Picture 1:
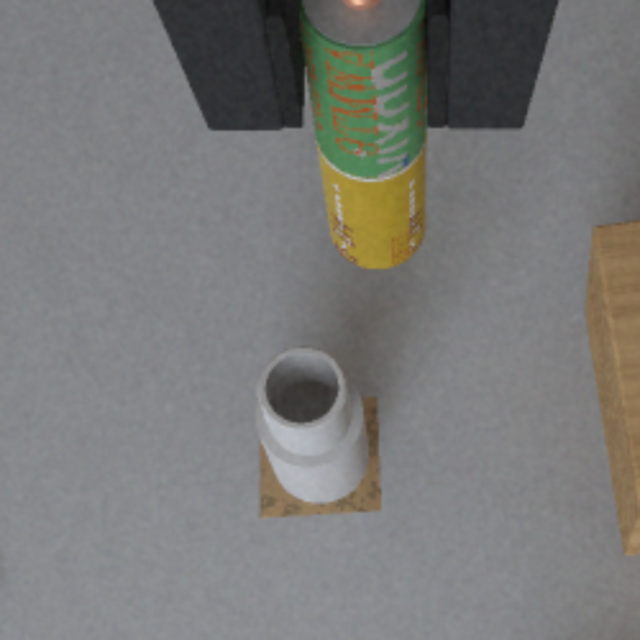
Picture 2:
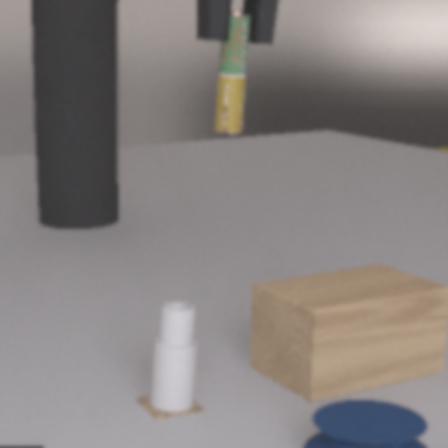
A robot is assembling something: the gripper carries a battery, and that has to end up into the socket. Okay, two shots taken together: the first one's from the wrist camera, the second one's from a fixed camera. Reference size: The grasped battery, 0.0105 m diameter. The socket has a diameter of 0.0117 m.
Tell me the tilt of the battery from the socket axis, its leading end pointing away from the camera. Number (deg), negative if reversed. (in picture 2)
-1

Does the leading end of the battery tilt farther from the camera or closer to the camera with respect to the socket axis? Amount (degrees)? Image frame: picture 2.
1° closer

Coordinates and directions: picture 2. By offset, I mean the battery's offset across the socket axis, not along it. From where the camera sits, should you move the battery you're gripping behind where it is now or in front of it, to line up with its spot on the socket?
In front

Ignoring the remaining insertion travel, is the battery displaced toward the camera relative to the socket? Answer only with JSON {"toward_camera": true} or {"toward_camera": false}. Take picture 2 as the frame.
{"toward_camera": false}

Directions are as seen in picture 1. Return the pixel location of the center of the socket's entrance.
[302, 387]

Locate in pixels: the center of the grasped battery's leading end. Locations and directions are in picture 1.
[378, 226]

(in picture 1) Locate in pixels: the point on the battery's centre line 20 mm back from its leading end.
[371, 138]

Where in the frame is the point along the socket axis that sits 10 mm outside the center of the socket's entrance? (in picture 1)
[296, 368]

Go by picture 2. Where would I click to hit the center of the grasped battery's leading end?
[227, 131]

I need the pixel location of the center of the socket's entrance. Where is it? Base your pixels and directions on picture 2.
[178, 306]

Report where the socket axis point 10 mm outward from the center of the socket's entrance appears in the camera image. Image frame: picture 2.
[179, 282]

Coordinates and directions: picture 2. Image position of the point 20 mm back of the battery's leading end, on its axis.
[231, 79]

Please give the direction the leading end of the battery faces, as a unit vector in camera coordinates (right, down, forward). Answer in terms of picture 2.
[-0.06, 0.96, 0.28]

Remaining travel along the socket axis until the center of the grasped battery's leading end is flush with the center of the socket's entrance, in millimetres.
72.0 mm

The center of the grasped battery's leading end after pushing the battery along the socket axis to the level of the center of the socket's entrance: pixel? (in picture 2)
[213, 307]

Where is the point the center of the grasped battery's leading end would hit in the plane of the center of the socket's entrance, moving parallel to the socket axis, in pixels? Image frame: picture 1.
[391, 412]
